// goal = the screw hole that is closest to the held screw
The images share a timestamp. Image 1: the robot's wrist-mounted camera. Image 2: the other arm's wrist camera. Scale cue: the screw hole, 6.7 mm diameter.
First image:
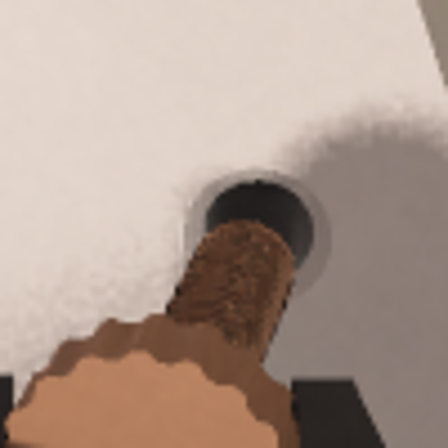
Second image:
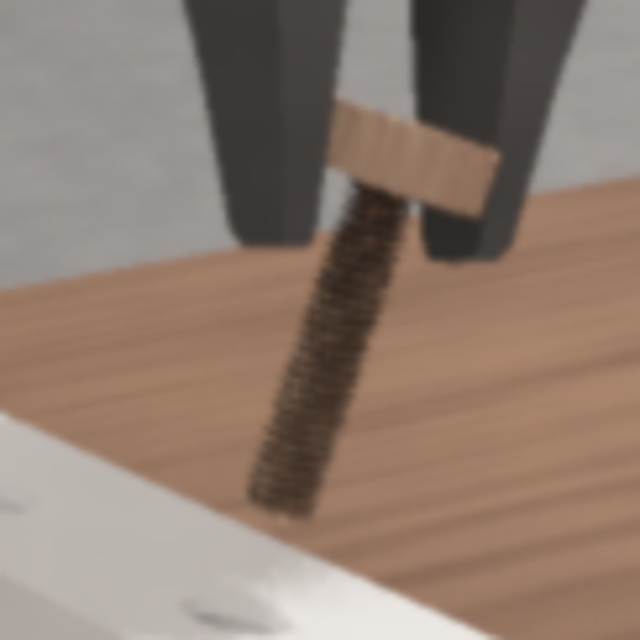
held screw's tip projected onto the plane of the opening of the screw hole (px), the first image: (250, 215)
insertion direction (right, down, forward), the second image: [-0.23, 0.95, 0.20]

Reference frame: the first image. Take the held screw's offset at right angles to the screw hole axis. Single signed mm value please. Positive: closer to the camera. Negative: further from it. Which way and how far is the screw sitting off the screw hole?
1.4

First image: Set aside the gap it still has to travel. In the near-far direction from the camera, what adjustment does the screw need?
Move it farther from the camera.
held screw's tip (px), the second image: (275, 511)
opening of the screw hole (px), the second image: (236, 616)
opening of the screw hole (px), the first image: (257, 238)
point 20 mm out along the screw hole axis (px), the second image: (293, 363)

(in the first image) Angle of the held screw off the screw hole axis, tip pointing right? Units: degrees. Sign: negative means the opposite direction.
7
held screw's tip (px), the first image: (244, 267)
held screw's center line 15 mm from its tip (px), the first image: (199, 368)
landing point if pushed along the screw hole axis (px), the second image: (250, 623)
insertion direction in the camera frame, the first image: [0.08, -0.31, 0.95]
